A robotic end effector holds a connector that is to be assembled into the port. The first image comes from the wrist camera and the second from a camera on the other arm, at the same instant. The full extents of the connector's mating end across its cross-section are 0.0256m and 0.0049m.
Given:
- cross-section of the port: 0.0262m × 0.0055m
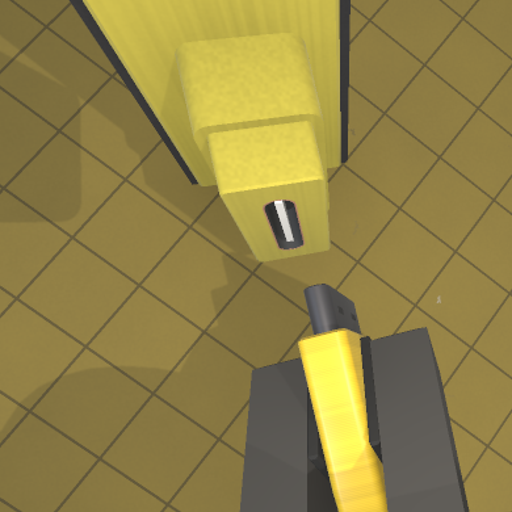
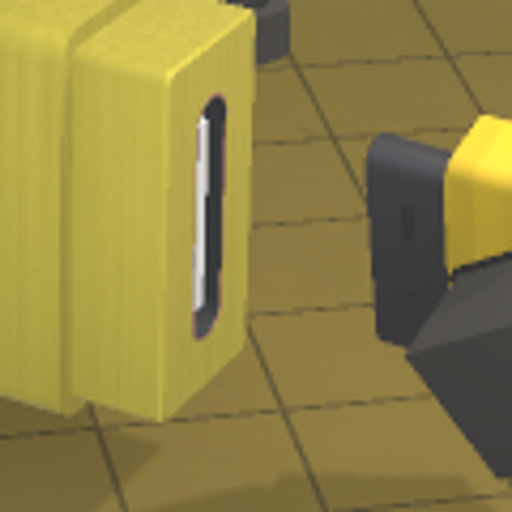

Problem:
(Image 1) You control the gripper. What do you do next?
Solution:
Roll the connector 14° clockwise, as seen from its rear end. Move the connector 5.8 mm left. Then push it straight in.
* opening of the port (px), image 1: [286, 227]
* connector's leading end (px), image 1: [331, 296]
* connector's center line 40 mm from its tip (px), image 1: [375, 484]
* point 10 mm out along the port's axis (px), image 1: [296, 274]
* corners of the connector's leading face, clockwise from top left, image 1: [300, 288], [325, 281], [355, 302], [335, 307]
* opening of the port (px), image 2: [208, 218]
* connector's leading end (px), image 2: [380, 237]
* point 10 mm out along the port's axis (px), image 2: [300, 244]
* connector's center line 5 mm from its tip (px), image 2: [427, 251]
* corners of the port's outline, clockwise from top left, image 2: [198, 110], [226, 87], [219, 321], [192, 346]
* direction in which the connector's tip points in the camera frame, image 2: [-0.90, -0.24, 0.37]
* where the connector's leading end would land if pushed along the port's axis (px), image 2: [237, 197]
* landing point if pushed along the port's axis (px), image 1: [314, 223]
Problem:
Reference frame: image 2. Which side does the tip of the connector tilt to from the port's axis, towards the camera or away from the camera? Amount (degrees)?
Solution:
towards, 1°
